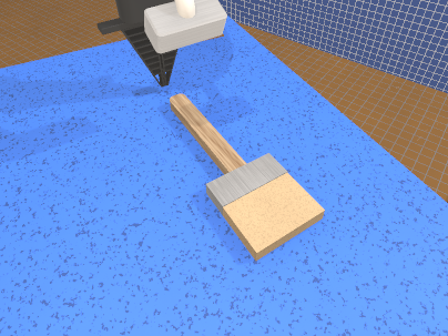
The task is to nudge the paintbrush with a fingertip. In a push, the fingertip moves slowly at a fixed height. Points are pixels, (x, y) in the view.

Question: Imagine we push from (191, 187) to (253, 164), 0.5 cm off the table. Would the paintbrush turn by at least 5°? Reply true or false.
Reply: true
